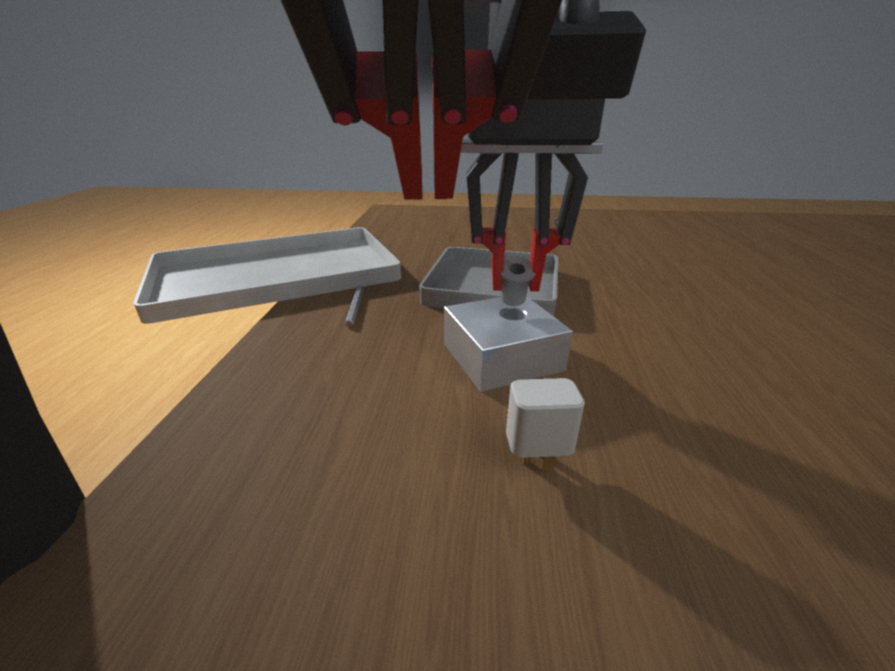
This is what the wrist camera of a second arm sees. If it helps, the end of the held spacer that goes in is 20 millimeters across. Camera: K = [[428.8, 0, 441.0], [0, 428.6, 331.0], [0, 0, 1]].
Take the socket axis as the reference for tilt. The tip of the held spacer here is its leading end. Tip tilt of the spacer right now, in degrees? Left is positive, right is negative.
+2°
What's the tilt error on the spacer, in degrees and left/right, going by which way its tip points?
2° left
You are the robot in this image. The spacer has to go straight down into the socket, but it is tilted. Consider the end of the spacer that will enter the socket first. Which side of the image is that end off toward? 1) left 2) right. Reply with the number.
1
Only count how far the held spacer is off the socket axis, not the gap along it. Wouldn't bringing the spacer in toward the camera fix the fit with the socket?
Yes
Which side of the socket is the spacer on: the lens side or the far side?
the far side
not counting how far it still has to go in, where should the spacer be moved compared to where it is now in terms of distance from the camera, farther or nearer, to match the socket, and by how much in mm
nearer, 6.3 mm
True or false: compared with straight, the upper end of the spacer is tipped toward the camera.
True
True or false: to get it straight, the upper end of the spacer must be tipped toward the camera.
False
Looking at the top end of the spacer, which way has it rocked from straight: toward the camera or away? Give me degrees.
Toward the camera, 19°
